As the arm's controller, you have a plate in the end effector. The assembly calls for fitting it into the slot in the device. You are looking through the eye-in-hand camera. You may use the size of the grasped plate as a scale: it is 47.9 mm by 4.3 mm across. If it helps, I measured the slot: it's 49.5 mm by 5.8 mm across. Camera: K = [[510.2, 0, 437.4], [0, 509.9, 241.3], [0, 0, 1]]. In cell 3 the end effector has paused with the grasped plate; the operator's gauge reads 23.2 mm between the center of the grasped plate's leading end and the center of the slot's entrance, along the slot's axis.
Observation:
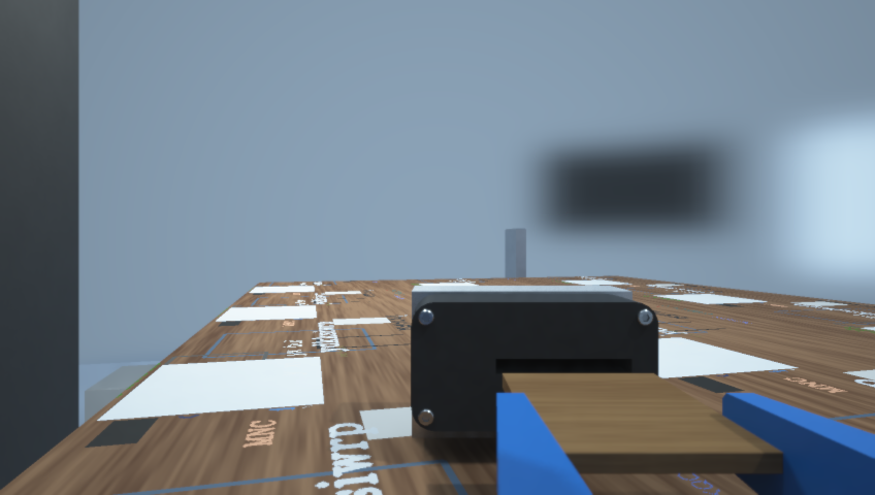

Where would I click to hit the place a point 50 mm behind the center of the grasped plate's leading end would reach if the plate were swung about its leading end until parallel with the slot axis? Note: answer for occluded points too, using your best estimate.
[640, 442]
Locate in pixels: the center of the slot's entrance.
[563, 366]
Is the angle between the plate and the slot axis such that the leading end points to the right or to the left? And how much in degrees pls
right, 0.1 degrees
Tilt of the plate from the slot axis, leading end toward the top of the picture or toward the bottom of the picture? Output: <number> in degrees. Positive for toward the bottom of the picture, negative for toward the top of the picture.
0.0
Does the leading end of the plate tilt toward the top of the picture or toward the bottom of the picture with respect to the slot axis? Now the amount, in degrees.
0.0 degrees
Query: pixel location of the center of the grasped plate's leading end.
[577, 380]
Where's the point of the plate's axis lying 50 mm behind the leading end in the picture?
[640, 442]
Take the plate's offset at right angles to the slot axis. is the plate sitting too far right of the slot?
no
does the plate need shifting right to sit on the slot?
yes
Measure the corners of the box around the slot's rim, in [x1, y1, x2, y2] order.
[495, 358, 632, 374]
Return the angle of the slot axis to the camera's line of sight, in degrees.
19.2 degrees
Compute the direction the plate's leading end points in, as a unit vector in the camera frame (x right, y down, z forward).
[0.00, 0.00, 1.00]
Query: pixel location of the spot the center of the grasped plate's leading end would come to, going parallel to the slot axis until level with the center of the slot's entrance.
[560, 362]
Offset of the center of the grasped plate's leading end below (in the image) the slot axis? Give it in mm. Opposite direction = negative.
-1
